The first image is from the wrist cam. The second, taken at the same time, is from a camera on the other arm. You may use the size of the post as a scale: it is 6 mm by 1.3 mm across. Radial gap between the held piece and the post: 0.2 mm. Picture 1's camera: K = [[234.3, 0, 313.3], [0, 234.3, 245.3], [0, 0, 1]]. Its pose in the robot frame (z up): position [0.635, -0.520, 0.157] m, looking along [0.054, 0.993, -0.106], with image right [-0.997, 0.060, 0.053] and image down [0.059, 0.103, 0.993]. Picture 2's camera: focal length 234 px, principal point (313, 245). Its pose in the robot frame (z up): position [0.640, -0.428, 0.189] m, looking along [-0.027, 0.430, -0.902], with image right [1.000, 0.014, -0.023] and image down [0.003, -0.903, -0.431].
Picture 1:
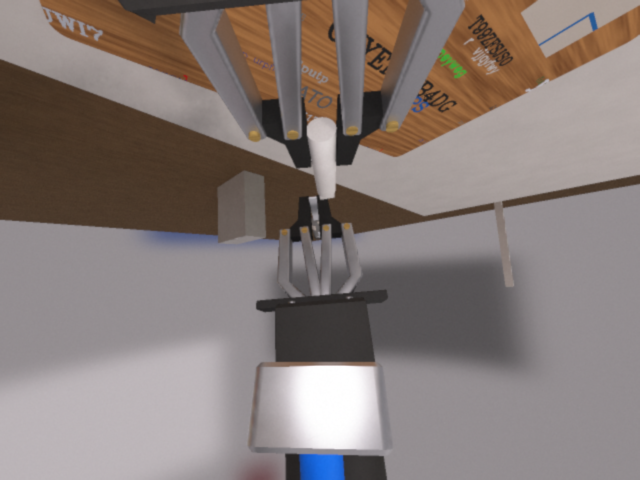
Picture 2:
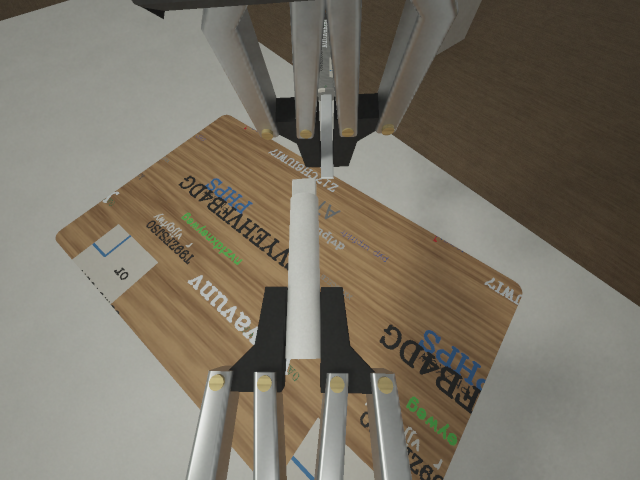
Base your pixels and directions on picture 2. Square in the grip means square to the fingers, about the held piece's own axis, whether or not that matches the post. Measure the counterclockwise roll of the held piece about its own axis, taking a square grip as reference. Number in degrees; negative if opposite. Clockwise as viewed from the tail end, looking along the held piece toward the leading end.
6
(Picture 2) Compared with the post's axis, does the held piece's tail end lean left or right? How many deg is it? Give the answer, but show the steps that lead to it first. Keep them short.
Leading end at (304, 182)
50 mm back along its center line: (303, 287)
If it were straight, that would be at (301, 288)
The difference has a component of 2.9 px right
At about 2.55 px/mm, that's 2.9 / 2.55 = 1.1 mm
Its tail end leans asin(1.1 / 50) = 1° that way, so its leading end points left
=> right, 1°
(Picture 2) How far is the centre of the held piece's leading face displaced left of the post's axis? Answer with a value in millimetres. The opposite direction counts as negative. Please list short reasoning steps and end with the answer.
Leading end at (304, 182), post at (327, 178)
Gap along the axis ≈ 1.8 mm
Pushed straight on, it lands at (304, 179)
Its miss has a component of 22.5 px left
Scale that way ≈ 2.12 px/mm
Offset = 22.5 / 2.12 = 10.6 mm
=> 10.6
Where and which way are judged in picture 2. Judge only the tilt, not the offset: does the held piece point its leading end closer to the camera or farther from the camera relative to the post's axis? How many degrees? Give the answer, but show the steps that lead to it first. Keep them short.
Leading end at (304, 182)
50 mm back along its center line: (303, 287)
If it were straight, that would be at (301, 288)
The difference has a component of 0.9 px closer to the camera
At about 0.48 px/mm, that's 0.9 / 0.48 = 1.9 mm
Its tail end leans asin(1.9 / 50) = 2° that way, so its leading end points farther from the camera
=> farther, 2°
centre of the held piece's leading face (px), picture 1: (326, 194)
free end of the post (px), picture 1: (312, 197)
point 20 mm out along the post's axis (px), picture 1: (310, 185)
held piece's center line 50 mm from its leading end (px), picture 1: (323, 159)
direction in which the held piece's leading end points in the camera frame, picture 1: [0.09, 0.15, 0.99]
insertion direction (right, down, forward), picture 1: [0.06, 0.19, 0.98]
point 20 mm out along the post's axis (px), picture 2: (327, 216)
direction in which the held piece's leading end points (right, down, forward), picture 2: [-0.01, -0.92, 0.39]
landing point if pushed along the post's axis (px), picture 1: (326, 195)
